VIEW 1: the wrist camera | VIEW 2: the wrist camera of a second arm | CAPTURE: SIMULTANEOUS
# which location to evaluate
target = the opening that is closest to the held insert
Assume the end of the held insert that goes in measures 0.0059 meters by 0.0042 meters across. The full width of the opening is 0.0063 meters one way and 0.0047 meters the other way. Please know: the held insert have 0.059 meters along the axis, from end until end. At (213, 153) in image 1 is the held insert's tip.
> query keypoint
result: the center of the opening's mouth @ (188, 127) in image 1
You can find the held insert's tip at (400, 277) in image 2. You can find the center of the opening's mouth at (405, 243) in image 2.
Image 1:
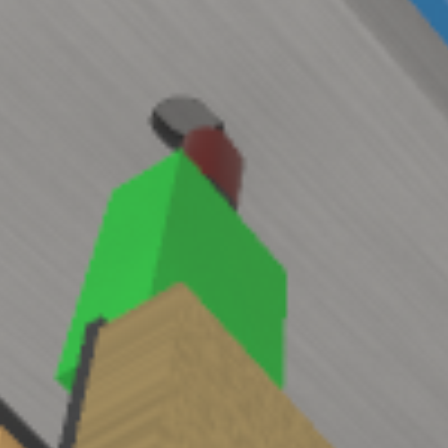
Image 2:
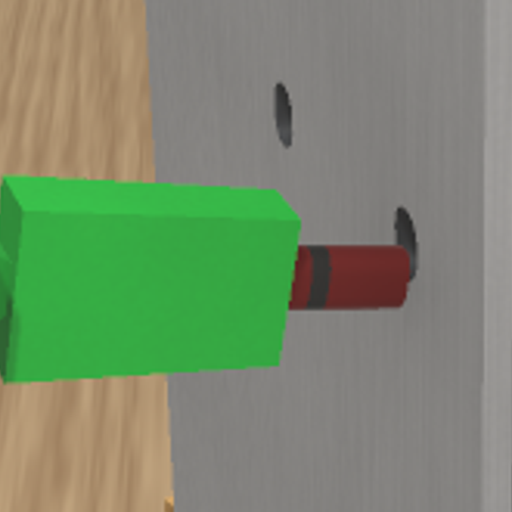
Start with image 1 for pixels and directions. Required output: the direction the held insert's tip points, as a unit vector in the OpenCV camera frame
[0.00, -0.64, 0.77]
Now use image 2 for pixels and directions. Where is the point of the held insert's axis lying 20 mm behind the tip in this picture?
(184, 278)
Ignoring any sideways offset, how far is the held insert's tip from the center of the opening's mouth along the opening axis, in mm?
0.6 mm
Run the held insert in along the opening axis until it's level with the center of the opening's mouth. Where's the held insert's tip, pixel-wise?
(406, 275)
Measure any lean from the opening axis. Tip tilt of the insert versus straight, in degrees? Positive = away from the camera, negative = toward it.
+4°
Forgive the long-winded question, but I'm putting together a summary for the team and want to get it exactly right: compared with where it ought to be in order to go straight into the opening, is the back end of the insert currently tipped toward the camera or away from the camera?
Toward
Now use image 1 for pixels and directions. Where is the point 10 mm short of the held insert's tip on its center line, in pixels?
(202, 220)
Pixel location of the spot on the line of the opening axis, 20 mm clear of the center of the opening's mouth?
(197, 293)
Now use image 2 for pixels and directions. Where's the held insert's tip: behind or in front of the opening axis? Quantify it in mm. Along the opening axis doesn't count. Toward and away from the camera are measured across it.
1.3 mm behind
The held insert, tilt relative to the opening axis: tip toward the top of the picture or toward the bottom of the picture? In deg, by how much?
10° down
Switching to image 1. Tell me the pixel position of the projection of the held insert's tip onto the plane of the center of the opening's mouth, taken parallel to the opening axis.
(212, 148)
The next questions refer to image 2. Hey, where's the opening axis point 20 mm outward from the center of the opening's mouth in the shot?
(189, 283)
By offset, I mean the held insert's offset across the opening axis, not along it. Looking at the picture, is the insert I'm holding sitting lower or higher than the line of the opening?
lower
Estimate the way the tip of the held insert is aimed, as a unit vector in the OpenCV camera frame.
[0.92, 0.00, 0.38]
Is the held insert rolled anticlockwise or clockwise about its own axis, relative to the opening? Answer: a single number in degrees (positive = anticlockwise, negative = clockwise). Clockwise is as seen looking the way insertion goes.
0
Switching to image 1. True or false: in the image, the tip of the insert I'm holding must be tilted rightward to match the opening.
False
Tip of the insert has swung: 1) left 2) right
2
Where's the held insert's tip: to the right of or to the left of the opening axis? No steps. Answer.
right
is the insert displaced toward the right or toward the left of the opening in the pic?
toward the right
